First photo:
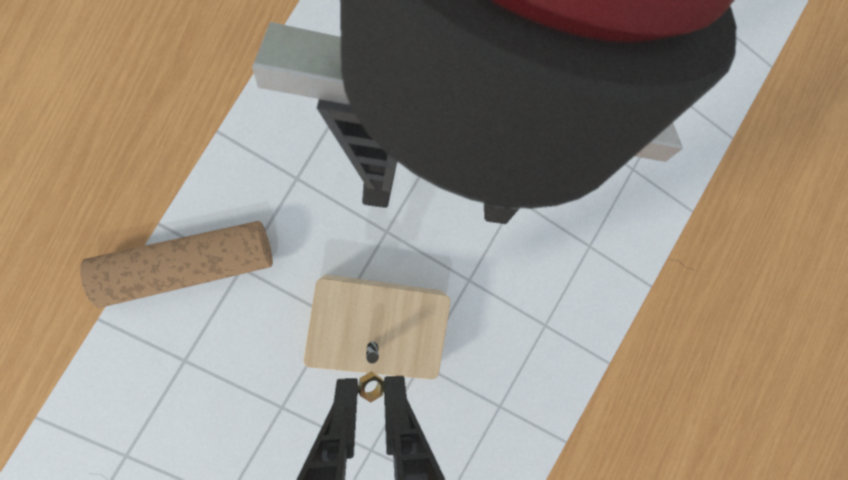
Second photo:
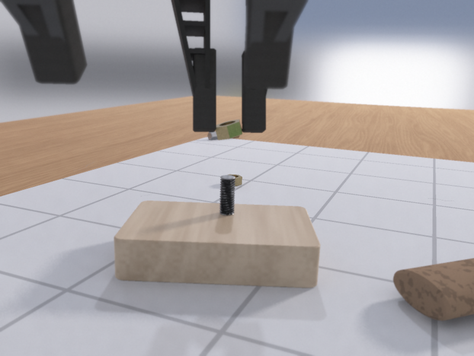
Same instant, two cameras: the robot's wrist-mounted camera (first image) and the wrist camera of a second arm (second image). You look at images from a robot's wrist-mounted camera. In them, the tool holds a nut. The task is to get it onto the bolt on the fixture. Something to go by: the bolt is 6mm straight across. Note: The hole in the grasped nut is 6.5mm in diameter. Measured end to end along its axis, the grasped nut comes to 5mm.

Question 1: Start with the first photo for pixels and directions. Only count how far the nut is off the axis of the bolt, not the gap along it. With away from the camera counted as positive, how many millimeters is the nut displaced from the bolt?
5.4 mm
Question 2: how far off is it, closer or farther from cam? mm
farther, 5.4 mm
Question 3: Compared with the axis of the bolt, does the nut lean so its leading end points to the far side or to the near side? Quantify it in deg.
Far side, 1 degree
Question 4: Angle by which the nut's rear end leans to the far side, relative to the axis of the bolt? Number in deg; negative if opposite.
-1
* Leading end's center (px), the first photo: [369, 384]
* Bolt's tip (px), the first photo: [372, 357]
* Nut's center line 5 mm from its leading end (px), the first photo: [372, 389]
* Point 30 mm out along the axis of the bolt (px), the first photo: [372, 387]
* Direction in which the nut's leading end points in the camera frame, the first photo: [-0.42, -0.03, 0.91]
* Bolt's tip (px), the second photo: [227, 176]
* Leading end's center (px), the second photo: [230, 136]
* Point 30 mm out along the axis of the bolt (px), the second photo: [230, 97]
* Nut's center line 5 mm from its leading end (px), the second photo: [227, 123]
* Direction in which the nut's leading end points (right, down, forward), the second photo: [0.24, 0.93, 0.27]
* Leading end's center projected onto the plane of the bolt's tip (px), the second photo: [229, 173]
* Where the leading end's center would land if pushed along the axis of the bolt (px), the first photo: [369, 369]
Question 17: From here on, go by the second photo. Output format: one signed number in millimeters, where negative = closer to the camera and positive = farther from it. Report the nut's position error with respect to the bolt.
5.5
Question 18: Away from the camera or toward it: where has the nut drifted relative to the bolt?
Away from it
